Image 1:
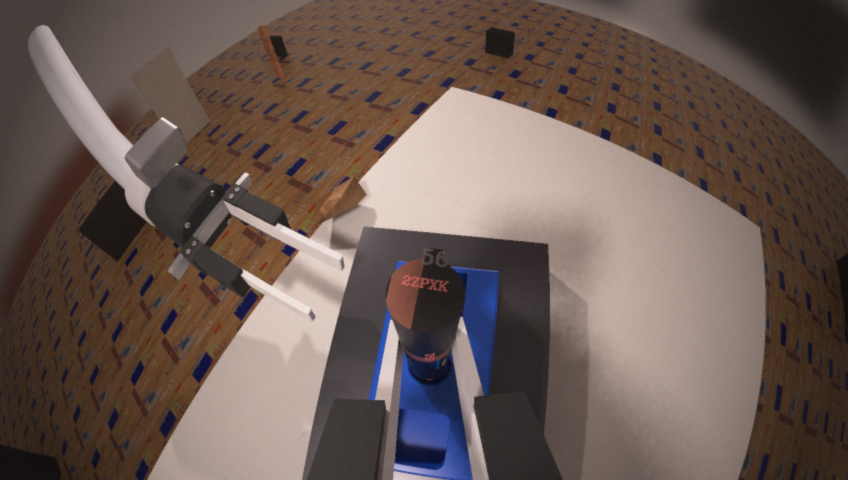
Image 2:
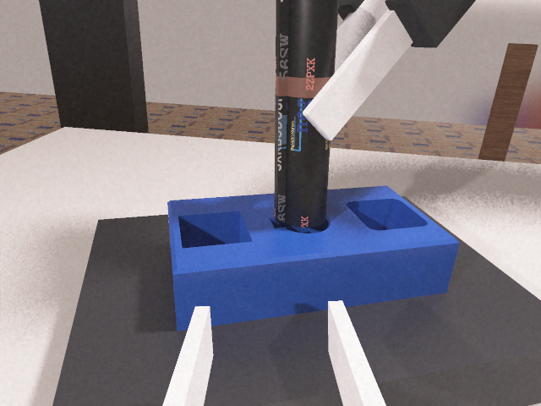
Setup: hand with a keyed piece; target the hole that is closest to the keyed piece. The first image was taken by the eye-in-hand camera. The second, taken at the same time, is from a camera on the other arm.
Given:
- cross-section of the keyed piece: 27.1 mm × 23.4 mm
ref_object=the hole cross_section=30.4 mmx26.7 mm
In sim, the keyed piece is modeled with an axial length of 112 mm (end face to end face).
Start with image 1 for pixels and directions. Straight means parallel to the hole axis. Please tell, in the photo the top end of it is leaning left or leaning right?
right

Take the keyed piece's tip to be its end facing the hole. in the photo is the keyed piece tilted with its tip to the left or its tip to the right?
left

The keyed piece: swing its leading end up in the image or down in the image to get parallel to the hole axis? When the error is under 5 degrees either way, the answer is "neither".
neither
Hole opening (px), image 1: [429, 363]
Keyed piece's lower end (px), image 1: [428, 361]
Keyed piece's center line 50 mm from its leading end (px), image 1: [427, 343]
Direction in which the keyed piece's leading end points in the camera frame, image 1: [0.01, 0.53, 0.85]
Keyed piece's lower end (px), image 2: [303, 217]
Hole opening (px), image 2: [304, 220]
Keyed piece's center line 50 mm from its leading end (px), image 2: [307, 124]
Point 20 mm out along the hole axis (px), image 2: [306, 186]
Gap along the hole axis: 2.0 mm
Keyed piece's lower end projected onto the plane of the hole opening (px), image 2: [303, 221]
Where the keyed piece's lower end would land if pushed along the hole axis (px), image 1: [428, 362]

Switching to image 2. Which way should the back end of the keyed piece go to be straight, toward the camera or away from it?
Toward the camera, by 2°.

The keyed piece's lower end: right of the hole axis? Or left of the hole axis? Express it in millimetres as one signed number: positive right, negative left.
-0.3
